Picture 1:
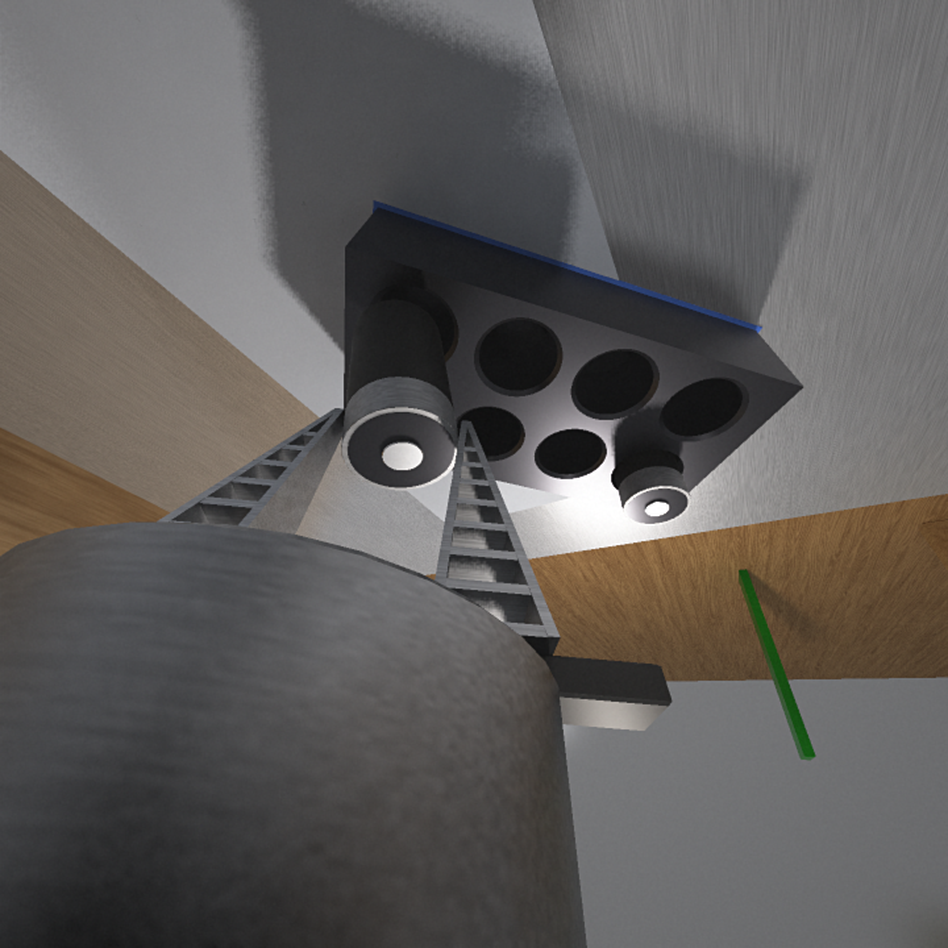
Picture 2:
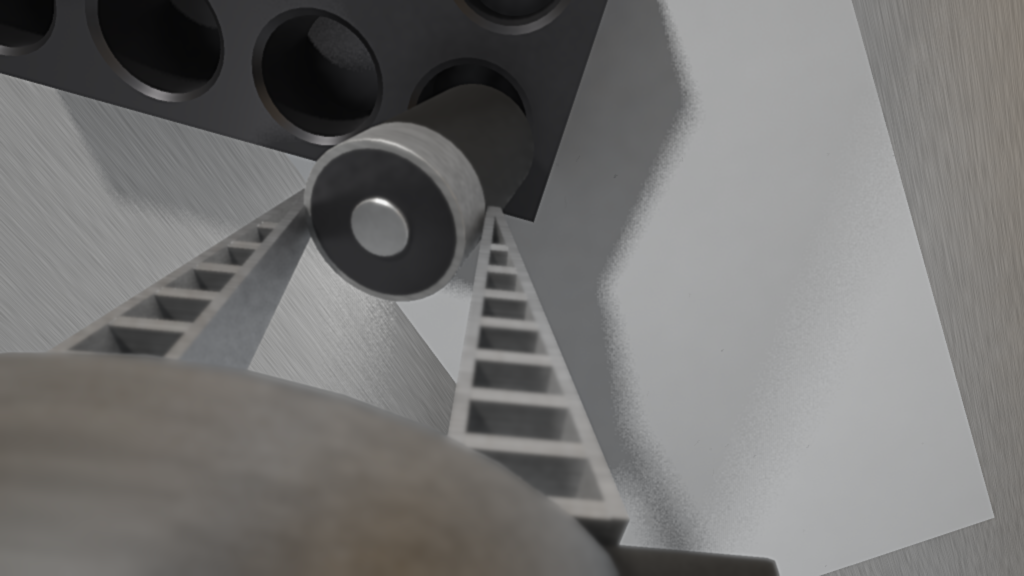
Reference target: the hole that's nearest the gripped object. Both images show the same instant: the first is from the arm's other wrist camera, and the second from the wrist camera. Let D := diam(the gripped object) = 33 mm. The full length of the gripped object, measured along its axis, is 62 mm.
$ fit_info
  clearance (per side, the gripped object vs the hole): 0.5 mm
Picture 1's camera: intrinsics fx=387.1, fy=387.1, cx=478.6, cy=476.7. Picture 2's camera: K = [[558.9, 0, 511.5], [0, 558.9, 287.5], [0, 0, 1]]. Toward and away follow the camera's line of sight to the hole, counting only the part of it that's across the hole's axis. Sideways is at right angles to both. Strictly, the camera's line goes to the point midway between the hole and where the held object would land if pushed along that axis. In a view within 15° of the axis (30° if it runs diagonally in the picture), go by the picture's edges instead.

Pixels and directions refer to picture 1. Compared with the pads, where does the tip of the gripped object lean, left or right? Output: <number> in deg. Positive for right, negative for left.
-12
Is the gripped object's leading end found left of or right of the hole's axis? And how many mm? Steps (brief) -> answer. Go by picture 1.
Tip at x=398, y=342, hole at x=412, y=331
Gap along the axis ≈ 13.2 mm
Pushed straight in, it lands at x=404, y=325
Its miss has a component of 9.9 px left
Scale that way ≈ 2.56 px/mm
Offset = 9.9 / 2.56 = 3.9 mm
=> left, 3.9 mm
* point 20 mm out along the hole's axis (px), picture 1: x=403, y=357
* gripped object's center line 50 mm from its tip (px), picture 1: x=401, y=428
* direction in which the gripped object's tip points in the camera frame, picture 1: [-0.16, -0.74, 0.65]
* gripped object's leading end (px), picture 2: x=477, y=145
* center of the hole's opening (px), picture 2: x=469, y=125
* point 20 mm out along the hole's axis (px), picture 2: x=462, y=143
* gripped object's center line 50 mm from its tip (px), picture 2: x=405, y=206
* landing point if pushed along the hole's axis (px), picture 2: x=480, y=133
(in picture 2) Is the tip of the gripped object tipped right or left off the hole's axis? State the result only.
right
